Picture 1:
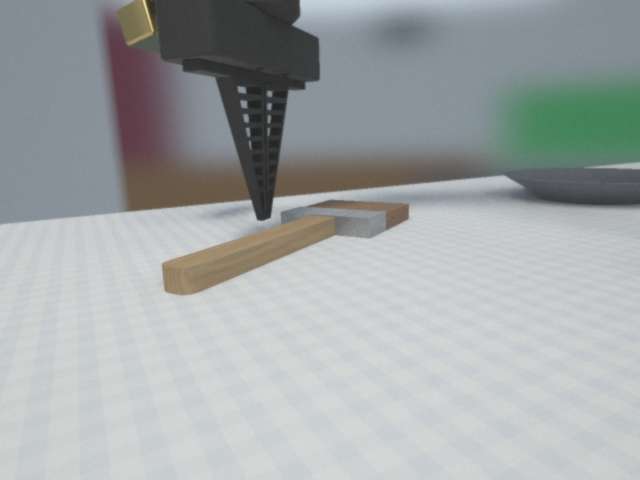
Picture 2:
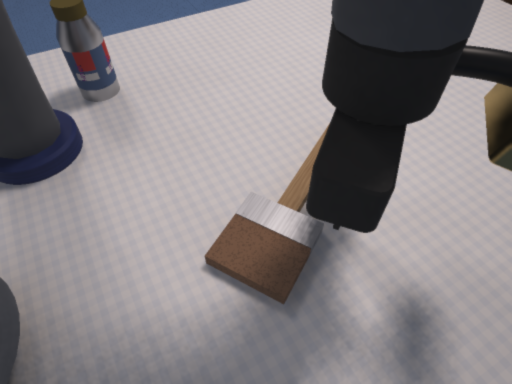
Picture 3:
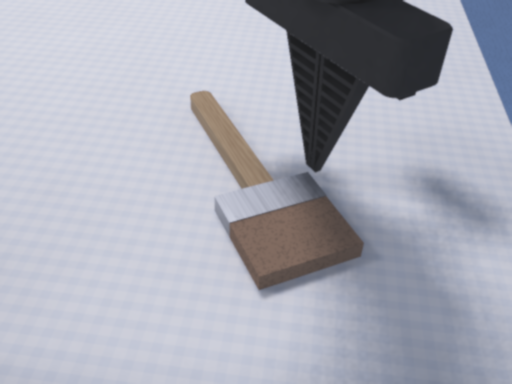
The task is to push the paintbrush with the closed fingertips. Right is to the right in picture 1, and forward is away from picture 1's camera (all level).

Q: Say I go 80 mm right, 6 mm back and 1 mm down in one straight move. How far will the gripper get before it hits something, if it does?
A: About 9 mm
